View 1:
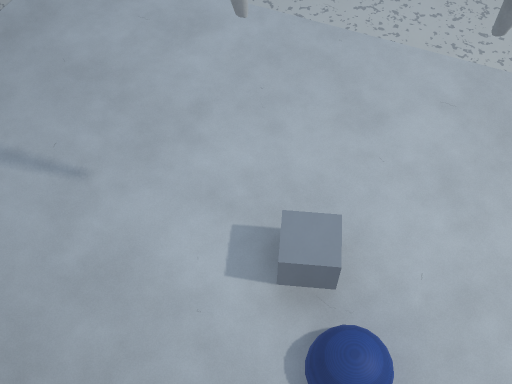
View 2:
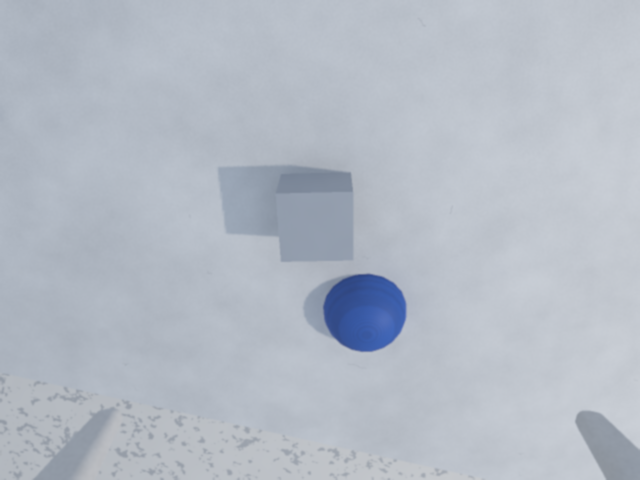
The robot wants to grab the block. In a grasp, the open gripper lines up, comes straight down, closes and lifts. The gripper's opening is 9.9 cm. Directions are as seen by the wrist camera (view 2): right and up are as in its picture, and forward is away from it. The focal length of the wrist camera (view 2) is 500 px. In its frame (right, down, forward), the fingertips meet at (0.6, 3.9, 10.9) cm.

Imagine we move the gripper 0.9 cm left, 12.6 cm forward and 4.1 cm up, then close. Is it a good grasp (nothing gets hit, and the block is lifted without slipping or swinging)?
No.

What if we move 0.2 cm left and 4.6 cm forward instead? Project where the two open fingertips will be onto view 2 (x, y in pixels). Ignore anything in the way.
(173, 364) and (493, 365)
